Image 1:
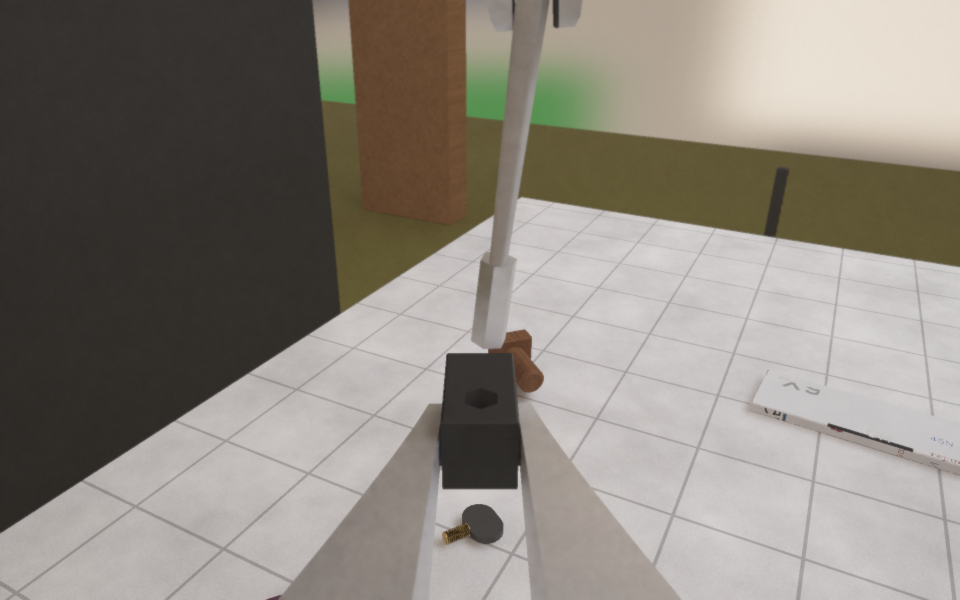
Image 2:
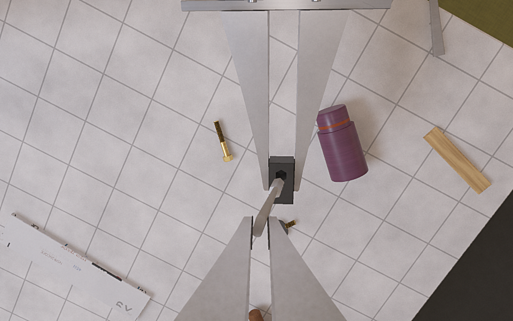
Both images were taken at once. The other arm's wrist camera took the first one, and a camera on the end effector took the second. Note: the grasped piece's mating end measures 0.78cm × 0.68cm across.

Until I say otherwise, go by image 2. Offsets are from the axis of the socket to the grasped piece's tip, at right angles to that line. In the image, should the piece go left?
No
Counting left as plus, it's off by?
1.5 mm
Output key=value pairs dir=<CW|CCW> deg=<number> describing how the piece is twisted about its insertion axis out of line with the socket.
dir=CW deg=15
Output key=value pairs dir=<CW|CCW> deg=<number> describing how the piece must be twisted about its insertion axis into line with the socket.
dir=CCW deg=15
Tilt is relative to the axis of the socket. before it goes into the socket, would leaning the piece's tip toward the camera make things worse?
no
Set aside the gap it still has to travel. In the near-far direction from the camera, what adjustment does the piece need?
Move it nearer the camera.
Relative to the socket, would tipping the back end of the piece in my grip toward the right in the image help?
Yes
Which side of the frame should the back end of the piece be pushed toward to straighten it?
Right
